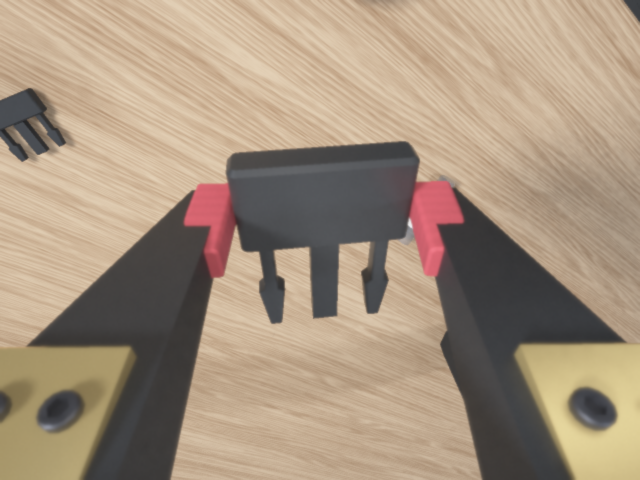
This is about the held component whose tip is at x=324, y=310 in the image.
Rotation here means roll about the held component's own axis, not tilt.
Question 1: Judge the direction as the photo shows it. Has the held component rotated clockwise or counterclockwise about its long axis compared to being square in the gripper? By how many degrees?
Counterclockwise, 6.5°

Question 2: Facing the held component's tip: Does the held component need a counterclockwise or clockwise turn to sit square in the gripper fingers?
Counterclockwise

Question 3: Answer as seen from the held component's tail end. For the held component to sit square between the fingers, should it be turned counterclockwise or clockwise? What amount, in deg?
Clockwise, 6.5°

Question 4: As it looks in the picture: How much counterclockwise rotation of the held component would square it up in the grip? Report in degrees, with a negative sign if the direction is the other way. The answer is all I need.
-6.5
